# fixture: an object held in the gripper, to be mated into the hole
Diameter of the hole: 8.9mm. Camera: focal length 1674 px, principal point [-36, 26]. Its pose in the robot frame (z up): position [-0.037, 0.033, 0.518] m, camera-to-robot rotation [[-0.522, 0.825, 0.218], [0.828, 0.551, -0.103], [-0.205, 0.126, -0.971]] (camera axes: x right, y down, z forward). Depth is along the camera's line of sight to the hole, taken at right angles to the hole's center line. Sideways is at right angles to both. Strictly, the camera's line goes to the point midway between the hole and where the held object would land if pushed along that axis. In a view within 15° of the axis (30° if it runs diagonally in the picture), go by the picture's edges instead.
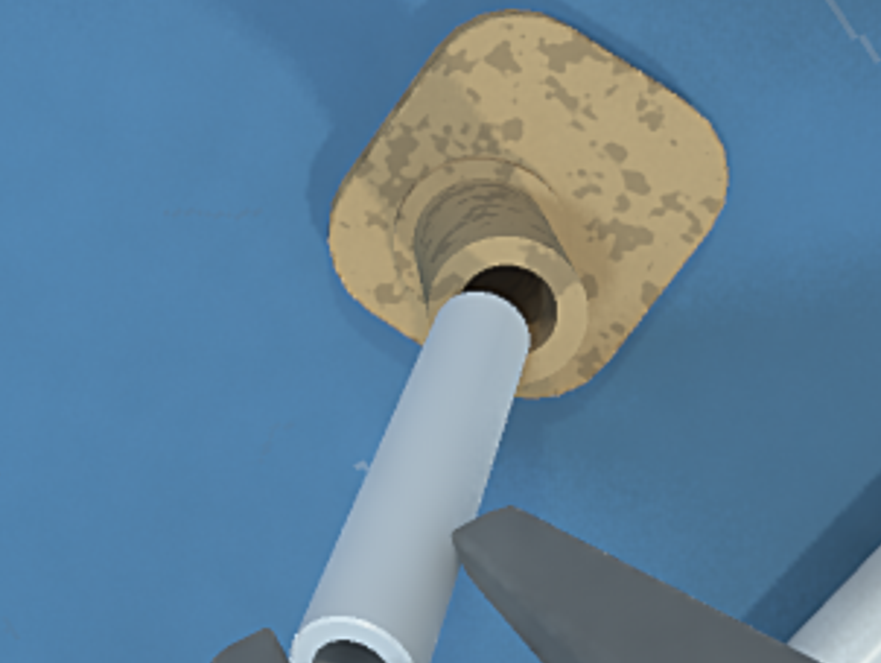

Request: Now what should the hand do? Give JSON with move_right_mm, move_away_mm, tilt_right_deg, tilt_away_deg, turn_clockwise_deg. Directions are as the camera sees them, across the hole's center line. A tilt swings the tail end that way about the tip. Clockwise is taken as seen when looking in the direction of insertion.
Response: {"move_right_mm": 2.9, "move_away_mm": -0.6, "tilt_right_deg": 16, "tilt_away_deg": -4, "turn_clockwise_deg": 0}

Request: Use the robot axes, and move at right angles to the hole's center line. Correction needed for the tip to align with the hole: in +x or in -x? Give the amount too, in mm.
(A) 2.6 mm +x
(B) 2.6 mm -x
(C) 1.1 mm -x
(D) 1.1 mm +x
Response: B

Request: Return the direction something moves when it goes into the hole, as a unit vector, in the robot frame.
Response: [0.00, 0.00, -1.00]

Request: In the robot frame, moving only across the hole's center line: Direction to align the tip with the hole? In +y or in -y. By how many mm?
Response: +y, 1.3 mm

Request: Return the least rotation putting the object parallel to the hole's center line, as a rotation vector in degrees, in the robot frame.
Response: [-7, -15, 0]

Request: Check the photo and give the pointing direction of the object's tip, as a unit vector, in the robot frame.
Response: [-0.25, 0.12, -0.96]

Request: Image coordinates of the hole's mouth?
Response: [507, 311]

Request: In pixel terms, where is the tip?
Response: [481, 334]

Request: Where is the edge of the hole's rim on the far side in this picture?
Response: [522, 356]

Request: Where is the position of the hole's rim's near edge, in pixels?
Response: [492, 266]

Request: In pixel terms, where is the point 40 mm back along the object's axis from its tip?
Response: [391, 574]

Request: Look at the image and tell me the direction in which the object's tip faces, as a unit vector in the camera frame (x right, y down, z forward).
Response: [0.43, -0.26, 0.87]

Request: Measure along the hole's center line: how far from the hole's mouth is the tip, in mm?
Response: 2.7 mm

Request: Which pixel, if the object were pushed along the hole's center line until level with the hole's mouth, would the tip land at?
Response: [478, 325]
